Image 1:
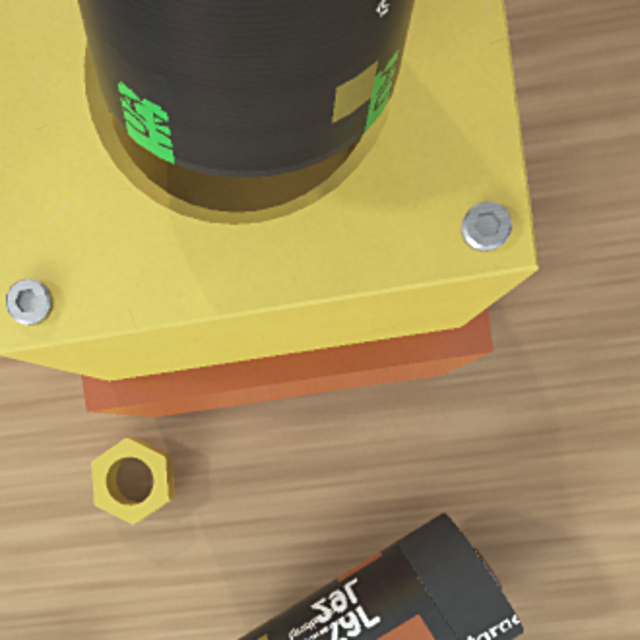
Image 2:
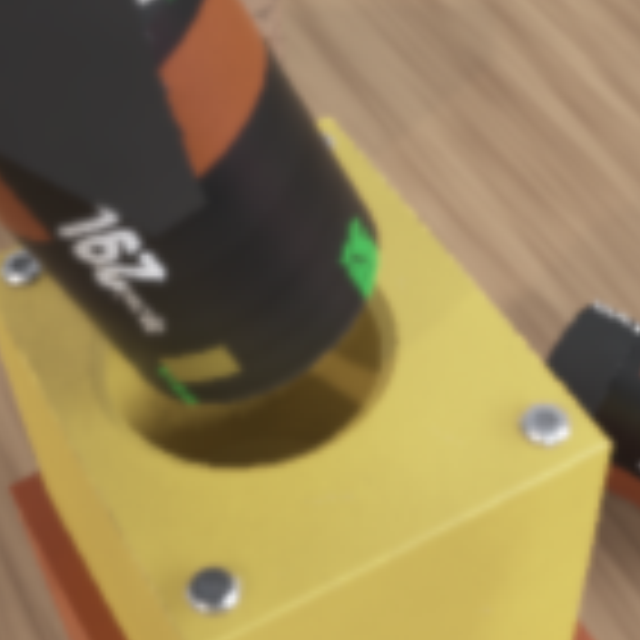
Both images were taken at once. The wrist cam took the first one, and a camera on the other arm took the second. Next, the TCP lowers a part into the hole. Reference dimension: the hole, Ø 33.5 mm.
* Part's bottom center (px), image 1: (246, 52)
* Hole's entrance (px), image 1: (238, 63)
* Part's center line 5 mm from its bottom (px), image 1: (246, 13)
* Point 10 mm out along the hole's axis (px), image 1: (228, 20)
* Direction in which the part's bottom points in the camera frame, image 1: [0.02, 0.31, 0.95]
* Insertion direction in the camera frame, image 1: [0.10, -0.04, 0.99]
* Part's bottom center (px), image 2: (249, 285)
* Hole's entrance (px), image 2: (241, 343)
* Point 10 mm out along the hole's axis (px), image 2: (234, 287)
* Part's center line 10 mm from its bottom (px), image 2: (210, 234)
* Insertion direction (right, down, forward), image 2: [0.00, 0.57, 0.82]
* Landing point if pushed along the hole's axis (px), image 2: (254, 328)
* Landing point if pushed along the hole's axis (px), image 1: (252, 82)
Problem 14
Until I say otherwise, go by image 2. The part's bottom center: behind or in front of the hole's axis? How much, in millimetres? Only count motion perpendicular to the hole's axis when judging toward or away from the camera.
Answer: Behind, 2.2 mm
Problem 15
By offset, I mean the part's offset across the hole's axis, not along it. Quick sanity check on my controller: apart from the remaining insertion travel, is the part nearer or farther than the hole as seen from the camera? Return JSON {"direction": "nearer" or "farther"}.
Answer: {"direction": "farther"}
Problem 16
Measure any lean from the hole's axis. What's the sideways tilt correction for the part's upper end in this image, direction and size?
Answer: Right, 21°
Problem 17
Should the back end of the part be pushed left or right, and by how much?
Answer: Right, 21°
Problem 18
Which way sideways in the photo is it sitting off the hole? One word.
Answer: right
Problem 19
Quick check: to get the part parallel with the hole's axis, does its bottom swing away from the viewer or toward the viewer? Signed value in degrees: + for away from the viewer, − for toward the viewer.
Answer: 0
